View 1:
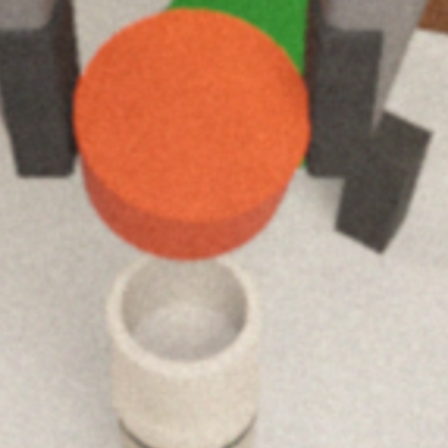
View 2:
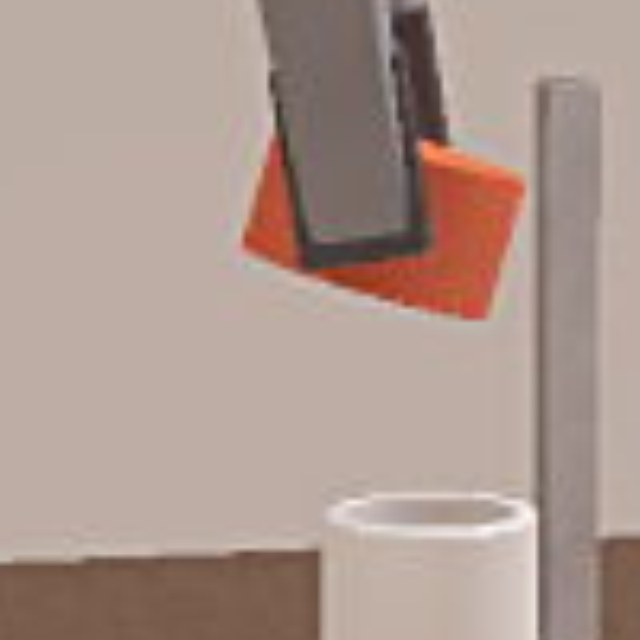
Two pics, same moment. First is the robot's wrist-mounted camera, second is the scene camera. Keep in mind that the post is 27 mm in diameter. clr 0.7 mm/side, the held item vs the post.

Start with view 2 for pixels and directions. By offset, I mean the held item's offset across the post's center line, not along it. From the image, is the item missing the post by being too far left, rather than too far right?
Yes
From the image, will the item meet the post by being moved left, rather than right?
No
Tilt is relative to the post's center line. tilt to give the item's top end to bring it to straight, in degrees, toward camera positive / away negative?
+3°
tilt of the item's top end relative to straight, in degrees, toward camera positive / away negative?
-3°
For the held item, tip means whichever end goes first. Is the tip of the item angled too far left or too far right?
Too far left
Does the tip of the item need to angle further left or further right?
Further right
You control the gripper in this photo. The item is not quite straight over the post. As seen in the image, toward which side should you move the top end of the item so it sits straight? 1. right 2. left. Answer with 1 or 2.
2
